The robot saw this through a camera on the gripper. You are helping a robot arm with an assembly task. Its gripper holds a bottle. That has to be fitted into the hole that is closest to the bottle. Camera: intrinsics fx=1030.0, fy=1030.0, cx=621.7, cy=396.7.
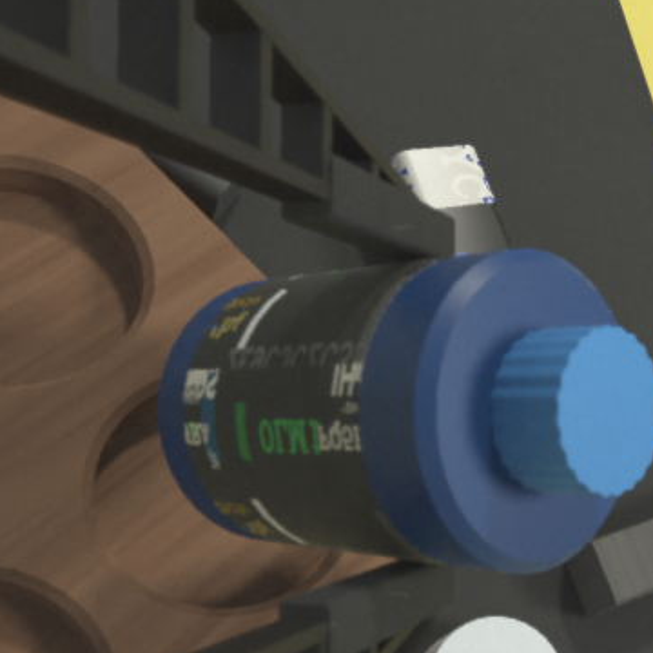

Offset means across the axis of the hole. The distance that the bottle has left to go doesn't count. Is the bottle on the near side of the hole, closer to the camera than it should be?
No
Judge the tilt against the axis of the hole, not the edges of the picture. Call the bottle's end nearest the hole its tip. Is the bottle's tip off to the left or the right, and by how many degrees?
The left, 31°
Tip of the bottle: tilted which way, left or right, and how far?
31° to the left
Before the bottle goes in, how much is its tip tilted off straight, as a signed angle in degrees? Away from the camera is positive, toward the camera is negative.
+8°
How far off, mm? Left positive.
-1.6 mm
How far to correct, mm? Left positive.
1.6 mm
